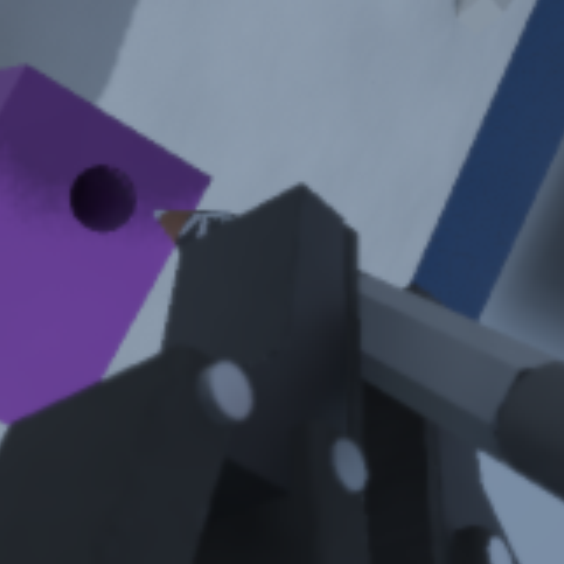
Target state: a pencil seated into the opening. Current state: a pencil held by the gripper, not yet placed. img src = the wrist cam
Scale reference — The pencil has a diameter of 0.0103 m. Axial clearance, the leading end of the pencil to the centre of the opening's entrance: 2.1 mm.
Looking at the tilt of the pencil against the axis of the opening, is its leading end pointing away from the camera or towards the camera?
towards
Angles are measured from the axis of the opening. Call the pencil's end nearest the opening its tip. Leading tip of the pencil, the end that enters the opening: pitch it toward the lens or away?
Away
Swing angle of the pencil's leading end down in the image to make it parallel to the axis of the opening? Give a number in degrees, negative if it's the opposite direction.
4
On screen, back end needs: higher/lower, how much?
Higher, 4°
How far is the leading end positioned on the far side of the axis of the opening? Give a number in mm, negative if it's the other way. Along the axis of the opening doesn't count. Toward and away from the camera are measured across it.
8.6
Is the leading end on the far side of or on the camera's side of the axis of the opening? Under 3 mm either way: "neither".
far side
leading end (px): x=156, y=213
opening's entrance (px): x=103, y=198
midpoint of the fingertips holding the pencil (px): x=325, y=285
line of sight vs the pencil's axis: 21 degrees
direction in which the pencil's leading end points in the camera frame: [-0.46, -0.24, 0.85]
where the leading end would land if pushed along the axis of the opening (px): x=153, y=212
